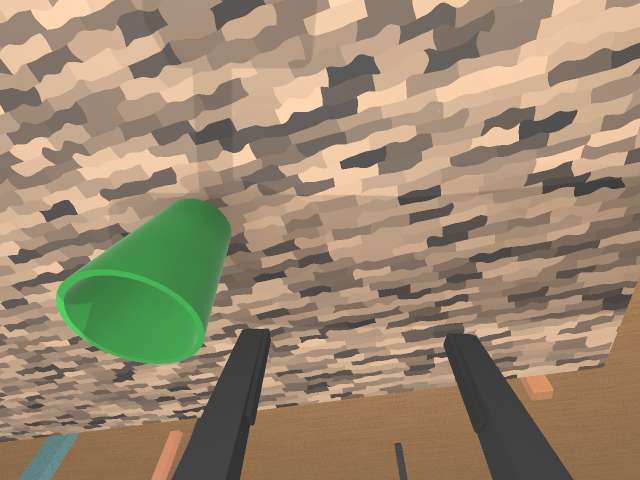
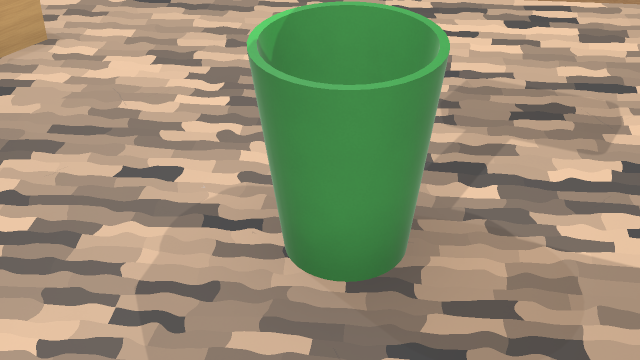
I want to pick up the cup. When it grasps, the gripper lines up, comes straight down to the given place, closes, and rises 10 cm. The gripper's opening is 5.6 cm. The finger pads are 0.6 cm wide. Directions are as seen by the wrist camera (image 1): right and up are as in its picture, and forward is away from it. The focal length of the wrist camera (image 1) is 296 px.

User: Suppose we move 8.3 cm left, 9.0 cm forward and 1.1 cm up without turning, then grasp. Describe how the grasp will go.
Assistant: It's held firmly, and lifts cleanly.
